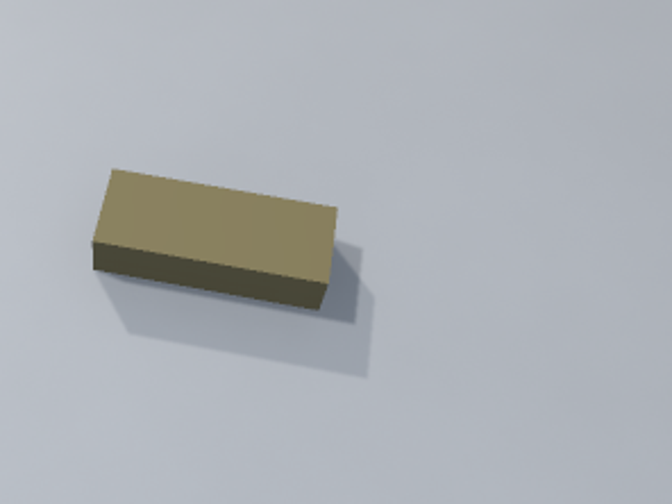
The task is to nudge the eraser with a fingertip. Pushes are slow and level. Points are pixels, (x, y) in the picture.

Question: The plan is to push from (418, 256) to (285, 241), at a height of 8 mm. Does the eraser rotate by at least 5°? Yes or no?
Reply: No
